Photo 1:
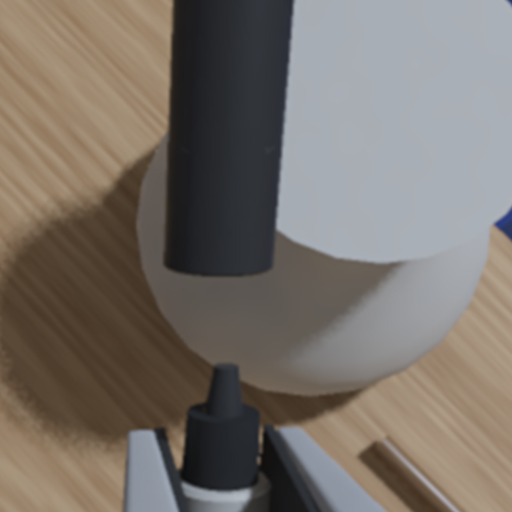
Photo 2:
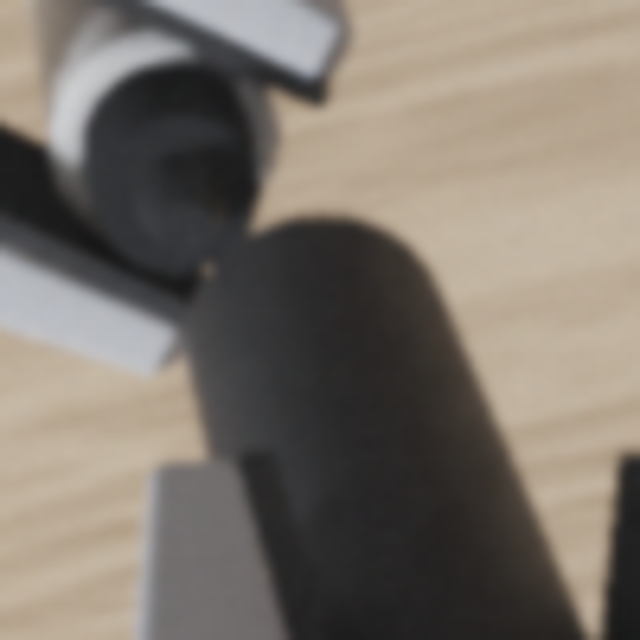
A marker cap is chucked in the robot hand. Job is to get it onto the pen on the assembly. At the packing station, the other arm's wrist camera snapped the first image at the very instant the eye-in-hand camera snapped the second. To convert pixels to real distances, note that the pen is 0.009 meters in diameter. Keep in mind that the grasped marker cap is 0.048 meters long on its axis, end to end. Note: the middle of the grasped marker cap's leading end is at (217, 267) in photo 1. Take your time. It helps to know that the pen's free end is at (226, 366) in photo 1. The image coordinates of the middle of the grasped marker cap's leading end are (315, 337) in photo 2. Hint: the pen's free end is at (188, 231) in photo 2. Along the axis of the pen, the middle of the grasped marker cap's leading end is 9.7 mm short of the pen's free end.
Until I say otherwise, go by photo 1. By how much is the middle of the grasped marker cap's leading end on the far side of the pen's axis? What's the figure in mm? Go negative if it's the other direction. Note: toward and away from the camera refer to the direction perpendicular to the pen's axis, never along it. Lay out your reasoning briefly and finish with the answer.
Photo 1: leading end at (217, 267), pen at (226, 366)
Photo 2: leading end at (315, 337), pen at (188, 231)
Let g be the gap along the axis, d the offset away from photo 1's camera, and s the offset to the right in photo 1
s ≈ -1.6 mm
In photo 1 it looks 10.7 mm out along the axis: 0.97 g + 0.26 d = 10.7
In photo 2 it looks 6.1 mm out along the axis: 0.34 g + 0.74 d + 0.58 s = 6.1
Solving: g = 9.7 mm, d = 5.1 mm
So: 5.1
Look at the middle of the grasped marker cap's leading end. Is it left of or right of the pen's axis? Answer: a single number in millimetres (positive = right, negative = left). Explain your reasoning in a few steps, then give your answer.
Leading end at (217, 267), pen at (226, 366)
Gap along the axis ≈ 9.7 mm
Pushed straight on, it lands at (212, 354)
Its miss has a component of 14.3 px left
Scale that way ≈ 8.98 px/mm
Offset = 14.3 / 8.98 = 1.6 mm
So: -1.6
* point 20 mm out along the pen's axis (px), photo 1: (238, 174)
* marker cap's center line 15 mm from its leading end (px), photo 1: (226, 121)
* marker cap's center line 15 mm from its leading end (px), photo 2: (357, 467)
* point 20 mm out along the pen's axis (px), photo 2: (228, 388)
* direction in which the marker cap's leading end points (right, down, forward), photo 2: [-0.02, -0.47, 0.88]
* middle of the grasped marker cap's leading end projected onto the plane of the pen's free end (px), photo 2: (291, 264)
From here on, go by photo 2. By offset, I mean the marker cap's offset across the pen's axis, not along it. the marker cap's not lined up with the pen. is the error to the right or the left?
to the right
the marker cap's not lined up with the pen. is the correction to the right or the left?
to the left
